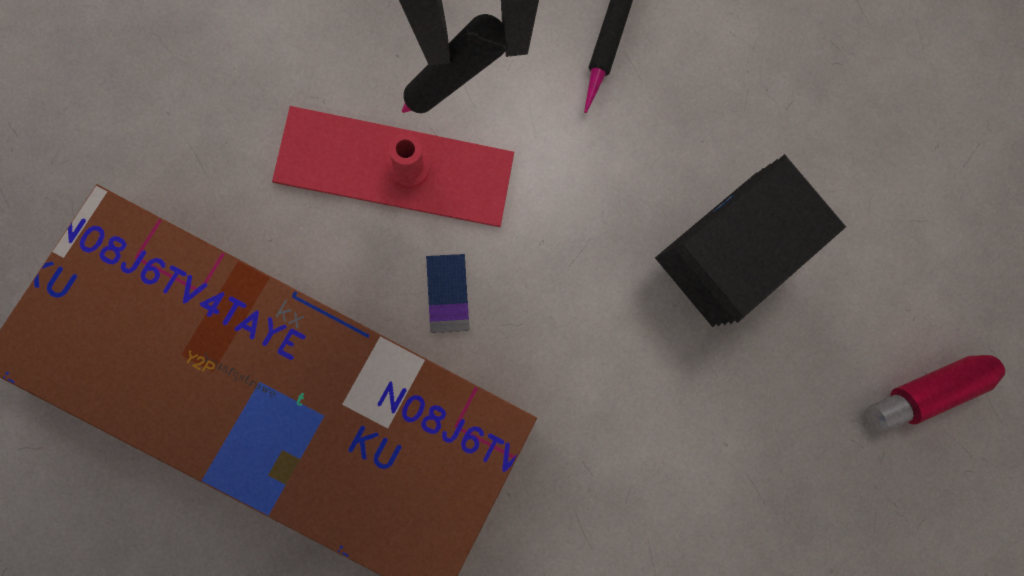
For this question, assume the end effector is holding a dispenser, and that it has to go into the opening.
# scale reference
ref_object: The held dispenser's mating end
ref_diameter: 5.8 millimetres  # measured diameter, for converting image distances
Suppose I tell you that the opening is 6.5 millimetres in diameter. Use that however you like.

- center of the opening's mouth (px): [405, 148]
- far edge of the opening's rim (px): [403, 139]
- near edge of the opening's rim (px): [407, 157]
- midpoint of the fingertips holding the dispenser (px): [476, 45]
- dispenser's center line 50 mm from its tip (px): [455, 65]
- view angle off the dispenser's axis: 18°
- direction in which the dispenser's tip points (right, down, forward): [-0.38, -0.04, 0.92]
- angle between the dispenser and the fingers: 26°
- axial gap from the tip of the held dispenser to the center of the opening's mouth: 0.0312 m
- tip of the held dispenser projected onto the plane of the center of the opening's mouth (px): [409, 147]
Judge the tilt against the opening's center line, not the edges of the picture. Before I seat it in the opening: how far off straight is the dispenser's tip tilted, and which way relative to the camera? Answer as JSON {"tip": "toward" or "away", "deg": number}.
{"tip": "away", "deg": 13}
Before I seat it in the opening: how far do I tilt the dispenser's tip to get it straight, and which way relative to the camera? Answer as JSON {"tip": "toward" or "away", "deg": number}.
{"tip": "toward", "deg": 13}
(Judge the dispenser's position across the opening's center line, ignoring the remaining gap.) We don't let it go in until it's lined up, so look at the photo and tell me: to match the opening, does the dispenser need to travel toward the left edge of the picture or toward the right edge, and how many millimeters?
Toward the left edge, 1.4 mm
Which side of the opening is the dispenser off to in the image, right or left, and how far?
Right, 1.4 mm
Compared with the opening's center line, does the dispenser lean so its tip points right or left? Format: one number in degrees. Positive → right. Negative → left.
-15
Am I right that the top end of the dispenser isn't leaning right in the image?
No
